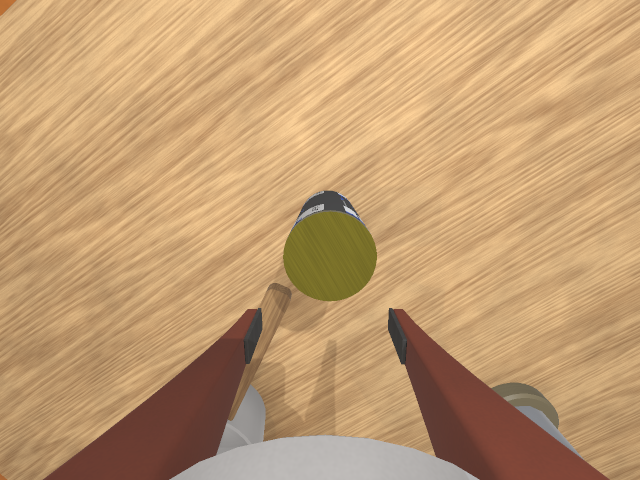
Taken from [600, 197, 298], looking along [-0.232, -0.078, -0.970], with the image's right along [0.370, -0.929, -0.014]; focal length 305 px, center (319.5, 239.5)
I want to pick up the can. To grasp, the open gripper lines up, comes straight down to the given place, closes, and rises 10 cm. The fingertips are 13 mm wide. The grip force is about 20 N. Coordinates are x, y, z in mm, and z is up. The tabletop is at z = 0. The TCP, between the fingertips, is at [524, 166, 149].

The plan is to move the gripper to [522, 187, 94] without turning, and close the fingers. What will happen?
A finger hits the can on the way in.

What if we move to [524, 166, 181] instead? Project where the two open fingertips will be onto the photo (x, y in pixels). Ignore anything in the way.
[247, 354] and [402, 354]

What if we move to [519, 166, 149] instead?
[259, 326] and [384, 326]
